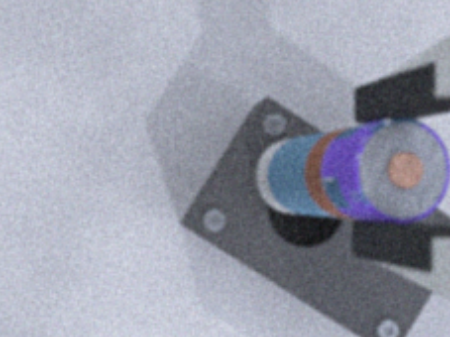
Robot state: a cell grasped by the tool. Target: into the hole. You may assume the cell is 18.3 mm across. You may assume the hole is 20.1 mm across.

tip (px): (290, 176)
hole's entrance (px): (306, 208)
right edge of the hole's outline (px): (344, 208)
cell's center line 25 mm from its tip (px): (324, 174)
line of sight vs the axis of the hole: 12 degrees
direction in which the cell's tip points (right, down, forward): [-0.24, -0.01, 0.97]
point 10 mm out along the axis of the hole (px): (315, 209)

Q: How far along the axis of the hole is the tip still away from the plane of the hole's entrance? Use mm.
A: Unclear when looking along the axis: probably 0 to 15 mm. A side view would help.
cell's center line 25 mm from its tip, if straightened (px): (312, 174)

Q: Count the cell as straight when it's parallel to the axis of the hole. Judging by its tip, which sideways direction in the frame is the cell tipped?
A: Left

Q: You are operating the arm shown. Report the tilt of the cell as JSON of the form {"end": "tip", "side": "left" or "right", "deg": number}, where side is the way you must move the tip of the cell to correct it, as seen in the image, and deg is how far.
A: {"end": "tip", "side": "right", "deg": 6}

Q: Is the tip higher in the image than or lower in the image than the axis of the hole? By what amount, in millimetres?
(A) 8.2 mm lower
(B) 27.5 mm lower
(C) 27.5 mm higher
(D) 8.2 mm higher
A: D
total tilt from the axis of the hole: 6 degrees
